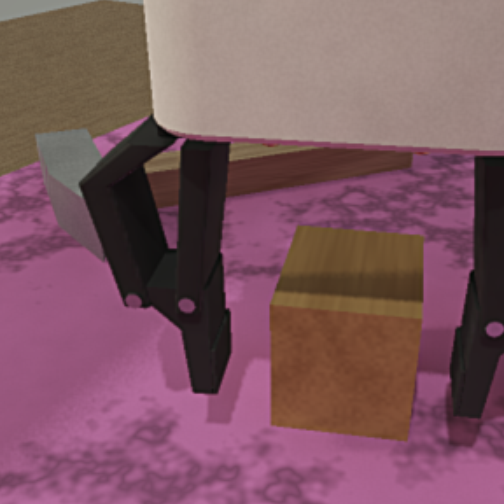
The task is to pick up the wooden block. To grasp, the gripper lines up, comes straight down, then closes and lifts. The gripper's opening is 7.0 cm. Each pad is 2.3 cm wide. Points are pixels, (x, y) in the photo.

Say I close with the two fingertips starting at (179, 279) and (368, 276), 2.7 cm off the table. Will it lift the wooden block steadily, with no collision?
No.
